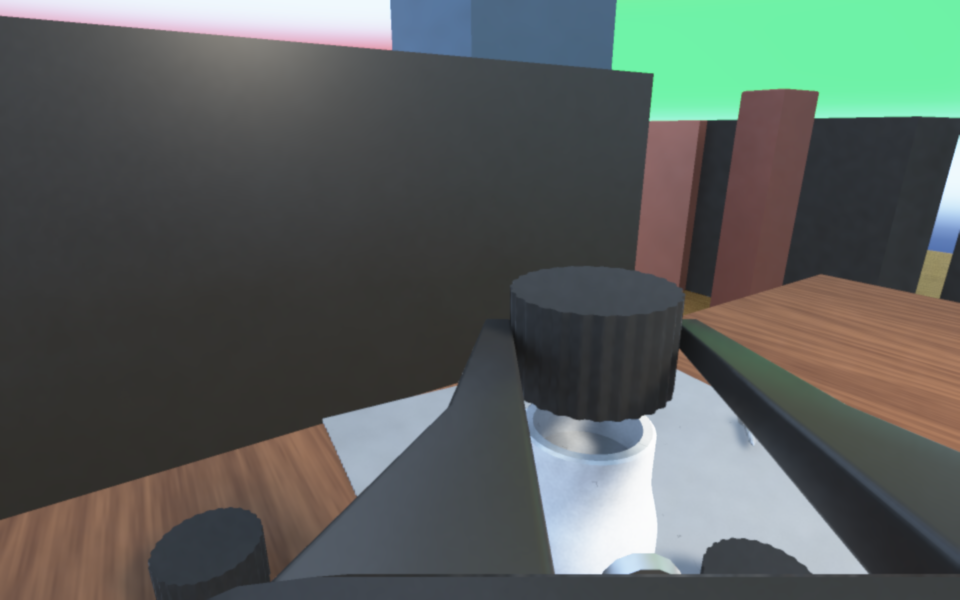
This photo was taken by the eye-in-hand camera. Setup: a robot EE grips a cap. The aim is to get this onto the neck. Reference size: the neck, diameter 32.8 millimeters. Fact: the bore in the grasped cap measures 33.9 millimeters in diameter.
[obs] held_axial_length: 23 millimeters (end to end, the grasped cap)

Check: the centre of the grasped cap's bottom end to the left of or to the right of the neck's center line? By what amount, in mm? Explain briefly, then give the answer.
Bottom at (589, 379), neck at (587, 422)
Gap along the axis ≈ 11.2 mm
Pushed straight on, it lands at (586, 419)
Its miss has a component of 1.0 px to the left
Scale that way ≈ 4.12 px/mm
Offset = 1.0 / 4.12 = 0.2 mm
Answer: Left, 0.2 mm
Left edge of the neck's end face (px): (524, 414)
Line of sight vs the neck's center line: 59°
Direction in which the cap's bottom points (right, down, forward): [0.01, 0.95, 0.31]
